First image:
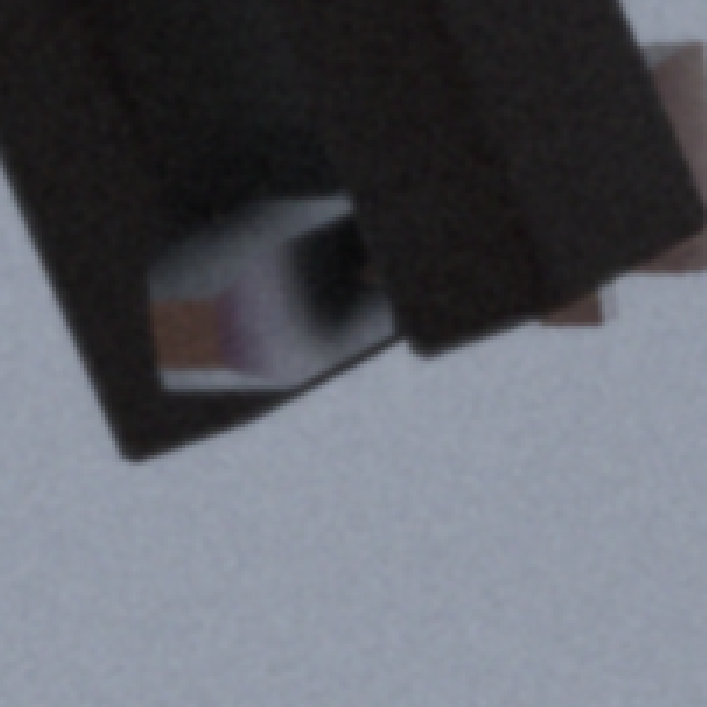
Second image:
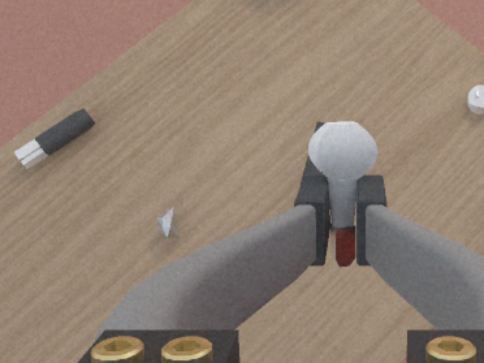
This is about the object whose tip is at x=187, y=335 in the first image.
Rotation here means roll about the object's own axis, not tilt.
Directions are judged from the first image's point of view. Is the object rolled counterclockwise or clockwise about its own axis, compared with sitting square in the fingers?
Clockwise
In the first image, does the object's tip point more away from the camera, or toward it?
Toward
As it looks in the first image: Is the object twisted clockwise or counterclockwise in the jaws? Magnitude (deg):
Clockwise, 17°
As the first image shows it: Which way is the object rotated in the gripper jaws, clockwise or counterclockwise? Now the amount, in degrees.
Clockwise, 17°
